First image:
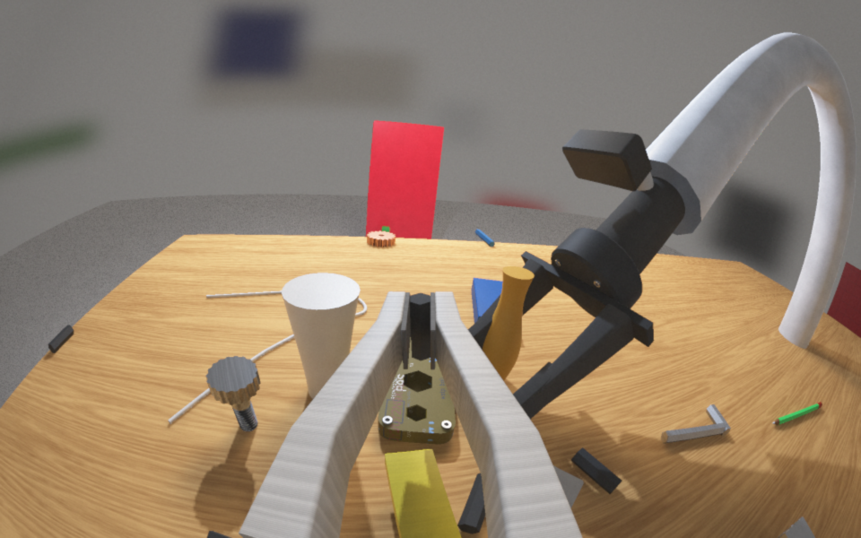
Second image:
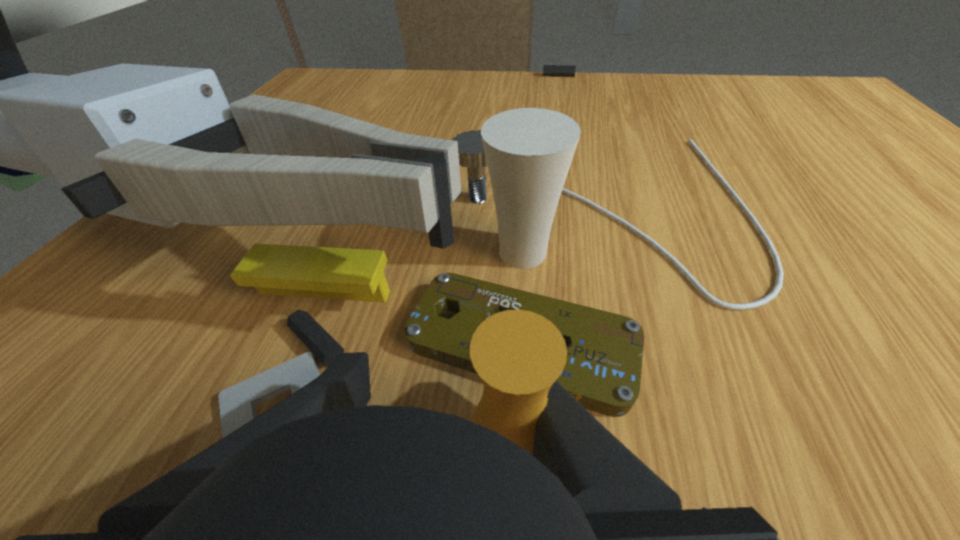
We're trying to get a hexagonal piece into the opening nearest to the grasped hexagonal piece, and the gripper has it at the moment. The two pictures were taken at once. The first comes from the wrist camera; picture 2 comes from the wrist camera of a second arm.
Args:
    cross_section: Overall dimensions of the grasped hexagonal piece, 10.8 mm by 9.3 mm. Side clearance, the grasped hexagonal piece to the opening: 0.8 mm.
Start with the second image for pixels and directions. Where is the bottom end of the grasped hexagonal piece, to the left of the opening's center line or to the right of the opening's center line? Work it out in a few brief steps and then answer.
Tip at [441, 240], opening at [447, 307]
Gap along the axis ≈ 42.2 mm
Pushed straight in, it lands at [452, 306]
Its miss has a component of 4.9 px right
Scale that way ≈ 2.14 px/mm
Offset = 4.9 / 2.14 = 2.3 mm
Final answer: Right
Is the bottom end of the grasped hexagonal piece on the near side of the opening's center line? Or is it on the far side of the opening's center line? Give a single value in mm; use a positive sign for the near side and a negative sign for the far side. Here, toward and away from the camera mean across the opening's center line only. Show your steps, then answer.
The second image: tip at [441, 240], opening at [447, 307]
The first image: tip at [421, 354], opening at [416, 412]
Let g be the gap along the axis, d the offset away from the second image's camera, and s the offset to the right in the second image
s ≈ 2.3 mm
In the second image it looks 25.9 mm out along the axis: 0.61 g + 0.79 d - 0.01 s = 25.9
In the first image it looks 29.7 mm out along the axis: 0.67 g - 0.42 d + 0.61 s = 29.7
Solving: g = 42.3 mm, d = 0.1 mm
Final answer: -0.1
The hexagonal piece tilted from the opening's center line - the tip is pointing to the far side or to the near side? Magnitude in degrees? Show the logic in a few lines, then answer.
Tip at [441, 240]
30 mm back along its center line: [432, 168]
If it were straight, that would be at [431, 173]
The difference has a component of 5.5 px to the far side
At about 1.63 px/mm, that's 5.5 / 1.63 = 3.4 mm
Its top leans asin(3.4 / 30) = 7° that way, so its tip points to the near side
Final answer: Near side, 7°
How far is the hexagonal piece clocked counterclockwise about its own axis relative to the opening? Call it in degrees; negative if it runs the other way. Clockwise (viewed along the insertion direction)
0
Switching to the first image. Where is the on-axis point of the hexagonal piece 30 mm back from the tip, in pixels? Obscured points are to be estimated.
[420, 303]
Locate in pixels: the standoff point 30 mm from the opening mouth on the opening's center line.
[421, 374]
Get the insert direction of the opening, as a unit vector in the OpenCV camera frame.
[-0.11, 0.92, 0.38]
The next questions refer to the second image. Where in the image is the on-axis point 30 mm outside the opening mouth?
[439, 263]
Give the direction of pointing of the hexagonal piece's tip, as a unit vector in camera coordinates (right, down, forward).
[0.04, 0.76, 0.65]
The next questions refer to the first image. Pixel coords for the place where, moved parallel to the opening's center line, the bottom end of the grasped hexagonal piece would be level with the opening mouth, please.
[414, 410]
